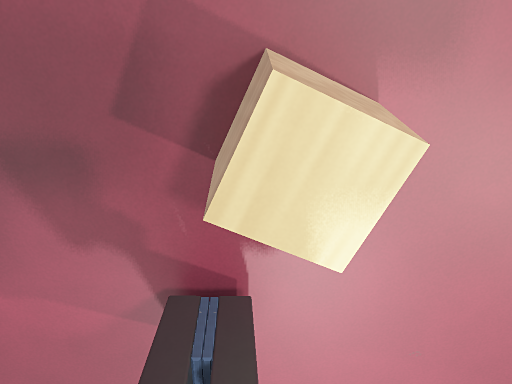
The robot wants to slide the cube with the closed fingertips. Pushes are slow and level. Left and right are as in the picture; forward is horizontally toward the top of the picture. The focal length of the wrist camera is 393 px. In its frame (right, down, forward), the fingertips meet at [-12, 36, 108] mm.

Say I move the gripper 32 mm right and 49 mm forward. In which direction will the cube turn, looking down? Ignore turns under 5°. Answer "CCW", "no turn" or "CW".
CCW

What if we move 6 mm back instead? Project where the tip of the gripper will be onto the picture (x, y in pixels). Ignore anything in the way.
[212, 336]

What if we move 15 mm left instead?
[156, 321]

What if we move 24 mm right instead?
[297, 320]

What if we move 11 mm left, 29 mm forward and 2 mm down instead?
[159, 225]

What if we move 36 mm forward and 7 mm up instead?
[200, 222]
